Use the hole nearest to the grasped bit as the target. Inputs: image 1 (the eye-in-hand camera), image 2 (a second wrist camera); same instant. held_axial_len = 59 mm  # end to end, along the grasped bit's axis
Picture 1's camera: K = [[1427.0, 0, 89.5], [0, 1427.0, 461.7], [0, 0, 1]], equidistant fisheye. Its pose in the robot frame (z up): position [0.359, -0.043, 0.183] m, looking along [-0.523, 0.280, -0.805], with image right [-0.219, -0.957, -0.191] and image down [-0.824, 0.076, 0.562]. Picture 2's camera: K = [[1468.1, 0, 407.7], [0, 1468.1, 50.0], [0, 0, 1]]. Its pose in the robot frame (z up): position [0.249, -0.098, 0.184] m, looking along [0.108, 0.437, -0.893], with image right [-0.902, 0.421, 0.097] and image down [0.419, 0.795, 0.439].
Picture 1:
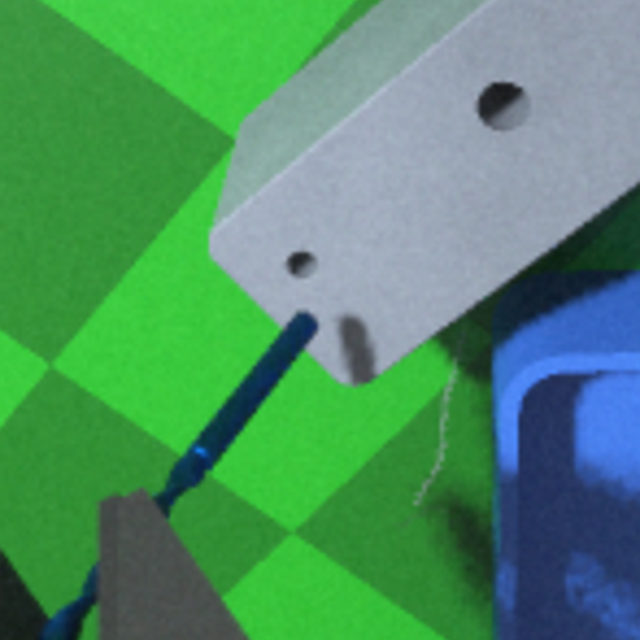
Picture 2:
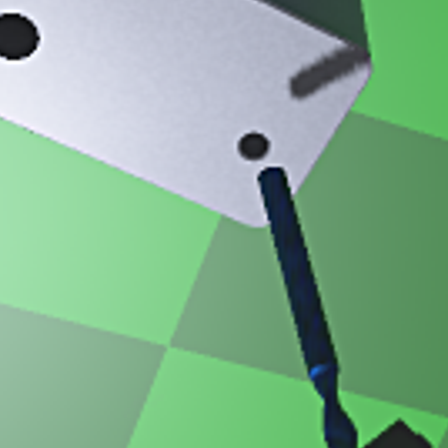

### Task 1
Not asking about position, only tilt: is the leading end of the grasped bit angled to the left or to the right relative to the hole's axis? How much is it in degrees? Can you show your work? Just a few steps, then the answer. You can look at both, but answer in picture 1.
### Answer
Leading end at [306, 322]
50 mm back along its center line: [74, 617]
If it were straight, that would be at [265, 619]
The difference has a component of 194.0 px to the left
At about 11.94 px/mm, that's 194.0 / 11.94 = 16.2 mm
Its tail end leans asin(16.2 / 50) = 19° that way, so its leading end points to the right
=> Right, 19 degrees
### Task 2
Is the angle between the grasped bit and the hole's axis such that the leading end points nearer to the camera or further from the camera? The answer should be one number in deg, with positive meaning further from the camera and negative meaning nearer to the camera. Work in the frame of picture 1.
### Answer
-7
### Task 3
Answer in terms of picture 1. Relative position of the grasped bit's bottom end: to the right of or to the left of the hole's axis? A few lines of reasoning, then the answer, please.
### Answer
Leading end at [306, 322], hole at [302, 266]
Gap along the axis ≈ 9.1 mm
Pushed straight in, it lands at [311, 284]
Its miss has a component of 11.2 px to the right
Scale that way ≈ 8.68 px/mm
Offset = 11.2 / 8.68 = 1.3 mm
=> Right
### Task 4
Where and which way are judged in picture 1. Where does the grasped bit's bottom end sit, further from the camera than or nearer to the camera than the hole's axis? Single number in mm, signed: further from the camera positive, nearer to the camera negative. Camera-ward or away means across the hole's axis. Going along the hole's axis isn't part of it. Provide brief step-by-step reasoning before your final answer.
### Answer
Picture 1: leading end at [306, 322], hole at [302, 266]
Picture 2: leading end at [271, 174], hole at [254, 146]
Let g be the gap along the axis, d the offset away from picture 1's camera, and s the offset to the right in picture 1
s ≈ 1.3 mm
In picture 1 it looks 6.0 mm out along the axis: 0.45 g + 0.89 d - 0.01 s = 6.0
In picture 2 it looks 3.1 mm out along the axis: 0.5 g - 0.18 d - 0.85 s = 3.1
Solving: g = 9.2 mm, d = 2.1 mm
=> 2.1
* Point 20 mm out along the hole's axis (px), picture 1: [290, 353]
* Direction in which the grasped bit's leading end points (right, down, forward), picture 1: [0.50, -0.58, 0.65]
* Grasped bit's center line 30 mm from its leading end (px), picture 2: [332, 404]
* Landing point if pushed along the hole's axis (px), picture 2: [270, 133]
